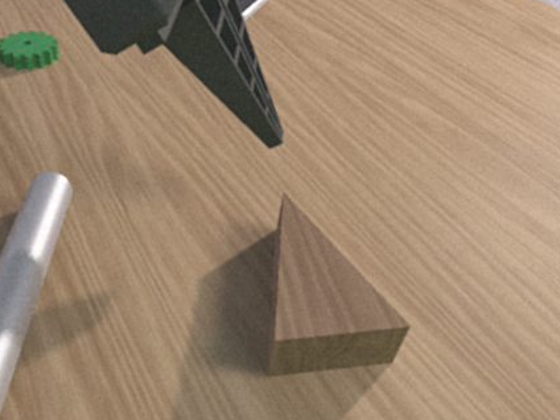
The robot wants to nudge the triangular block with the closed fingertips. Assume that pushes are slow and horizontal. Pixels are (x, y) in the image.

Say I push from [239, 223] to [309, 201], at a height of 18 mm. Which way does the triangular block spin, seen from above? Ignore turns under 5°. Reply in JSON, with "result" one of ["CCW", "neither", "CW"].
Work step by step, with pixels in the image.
In the image, it goes mostly right.
The center of mass is at [314, 297]. Projected to the push's height, it's at [316, 289].
The push's line passes above the center of mass.
Pushing right, above the center of mass, turns it clockwise.
Answer: {"result": "CW"}
